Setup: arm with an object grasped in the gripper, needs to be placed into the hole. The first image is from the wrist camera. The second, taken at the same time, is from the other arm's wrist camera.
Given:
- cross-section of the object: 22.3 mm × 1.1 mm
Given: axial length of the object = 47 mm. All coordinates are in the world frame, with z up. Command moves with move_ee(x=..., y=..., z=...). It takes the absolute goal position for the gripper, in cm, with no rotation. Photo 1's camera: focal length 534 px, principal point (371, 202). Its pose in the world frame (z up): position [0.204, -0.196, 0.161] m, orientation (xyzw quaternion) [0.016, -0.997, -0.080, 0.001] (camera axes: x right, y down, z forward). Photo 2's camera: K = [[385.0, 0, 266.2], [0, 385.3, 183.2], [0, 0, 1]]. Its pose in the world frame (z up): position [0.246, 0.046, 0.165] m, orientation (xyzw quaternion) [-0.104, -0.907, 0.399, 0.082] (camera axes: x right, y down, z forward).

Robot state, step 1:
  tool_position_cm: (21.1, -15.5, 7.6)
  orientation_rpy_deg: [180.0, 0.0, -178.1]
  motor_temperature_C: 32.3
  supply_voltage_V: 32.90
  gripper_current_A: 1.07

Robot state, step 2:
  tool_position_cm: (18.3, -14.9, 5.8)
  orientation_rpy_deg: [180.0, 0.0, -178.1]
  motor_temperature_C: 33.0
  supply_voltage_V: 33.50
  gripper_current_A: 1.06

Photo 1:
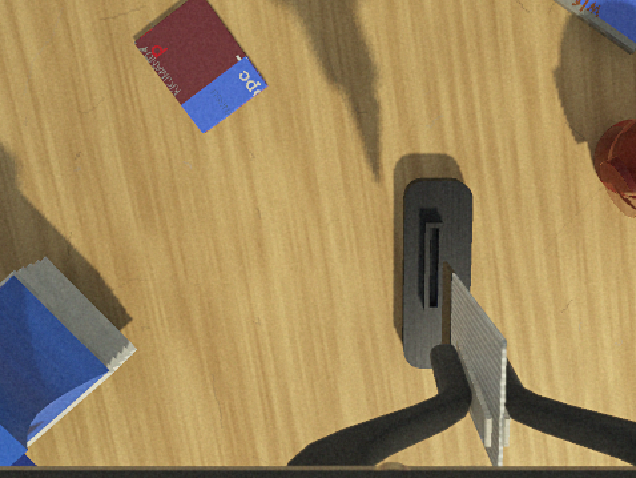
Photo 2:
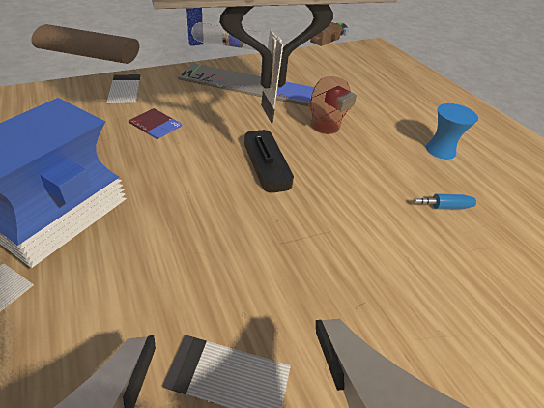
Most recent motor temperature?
33.0 C
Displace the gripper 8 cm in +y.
move_ee(x=18.3, y=-6.9, z=5.8)
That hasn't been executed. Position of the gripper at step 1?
(21.1, -15.5, 7.6)
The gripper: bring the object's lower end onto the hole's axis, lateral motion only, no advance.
move_ee(x=18.2, y=-15.1, z=5.8)
